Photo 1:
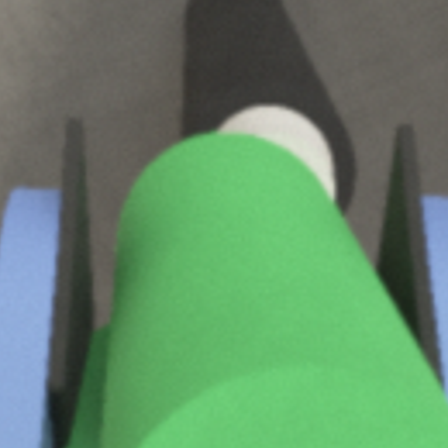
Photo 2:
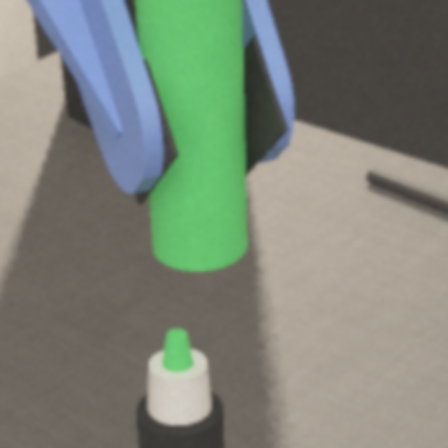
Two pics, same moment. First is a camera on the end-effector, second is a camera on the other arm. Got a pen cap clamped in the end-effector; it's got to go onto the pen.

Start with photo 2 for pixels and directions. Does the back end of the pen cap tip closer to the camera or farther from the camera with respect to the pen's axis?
closer

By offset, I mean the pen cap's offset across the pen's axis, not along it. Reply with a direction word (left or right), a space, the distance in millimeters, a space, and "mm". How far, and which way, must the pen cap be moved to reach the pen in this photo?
left 4.3 mm

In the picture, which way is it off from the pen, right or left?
right

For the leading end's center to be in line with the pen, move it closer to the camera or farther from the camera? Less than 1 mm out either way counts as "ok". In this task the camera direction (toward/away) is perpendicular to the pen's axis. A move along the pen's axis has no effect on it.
ok

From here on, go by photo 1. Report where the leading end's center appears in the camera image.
(228, 245)

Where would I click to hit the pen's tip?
(277, 211)

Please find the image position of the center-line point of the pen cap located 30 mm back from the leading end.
(262, 393)

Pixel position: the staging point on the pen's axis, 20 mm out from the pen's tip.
(294, 288)

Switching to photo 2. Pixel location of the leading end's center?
(200, 247)

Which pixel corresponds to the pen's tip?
(176, 334)

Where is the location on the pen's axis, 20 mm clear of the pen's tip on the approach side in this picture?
(171, 224)

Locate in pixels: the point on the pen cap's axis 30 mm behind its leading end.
(191, 66)

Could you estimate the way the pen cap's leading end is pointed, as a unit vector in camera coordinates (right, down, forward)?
[0.05, 0.77, 0.63]

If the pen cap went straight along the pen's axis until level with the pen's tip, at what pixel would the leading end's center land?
(202, 332)

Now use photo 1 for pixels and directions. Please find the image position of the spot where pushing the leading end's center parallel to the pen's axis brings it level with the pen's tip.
(224, 190)
